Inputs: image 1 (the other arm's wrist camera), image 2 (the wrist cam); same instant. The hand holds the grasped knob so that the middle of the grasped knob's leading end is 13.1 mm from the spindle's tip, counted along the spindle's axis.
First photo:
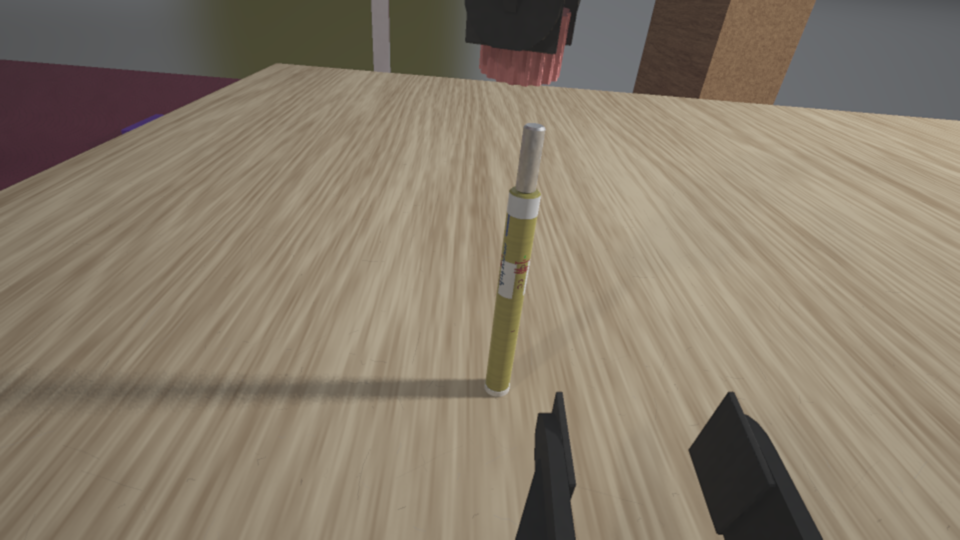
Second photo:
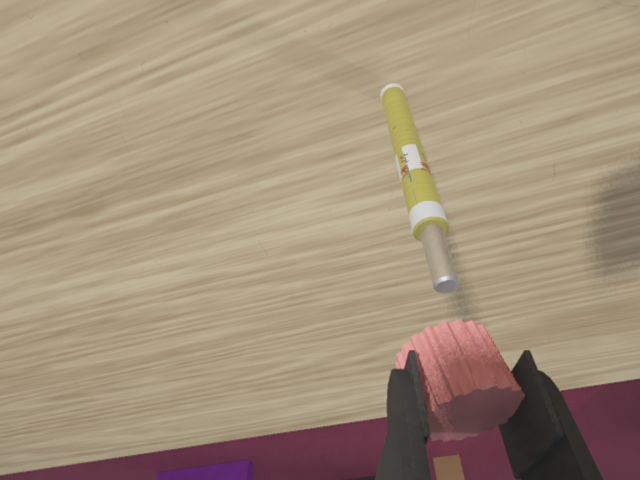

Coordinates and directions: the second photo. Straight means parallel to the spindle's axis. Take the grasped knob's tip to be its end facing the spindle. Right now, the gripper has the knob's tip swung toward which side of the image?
Left
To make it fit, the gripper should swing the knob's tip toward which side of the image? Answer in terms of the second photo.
Right
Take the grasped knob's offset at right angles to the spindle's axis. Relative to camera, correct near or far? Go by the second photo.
Near
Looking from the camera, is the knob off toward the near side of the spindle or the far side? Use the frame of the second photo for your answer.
Far side
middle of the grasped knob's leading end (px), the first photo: [519, 71]
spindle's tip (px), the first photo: [534, 125]
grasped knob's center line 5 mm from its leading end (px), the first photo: [521, 52]
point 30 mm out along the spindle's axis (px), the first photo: [552, 4]
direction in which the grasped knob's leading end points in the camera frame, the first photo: [-0.07, 0.73, 0.67]
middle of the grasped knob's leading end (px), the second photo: [441, 350]
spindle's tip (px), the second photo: [446, 286]
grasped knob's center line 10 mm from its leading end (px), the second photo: [459, 389]
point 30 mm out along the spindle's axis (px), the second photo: [481, 408]
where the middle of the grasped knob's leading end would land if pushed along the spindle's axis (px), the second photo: [430, 304]
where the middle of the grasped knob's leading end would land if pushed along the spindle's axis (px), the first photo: [513, 119]
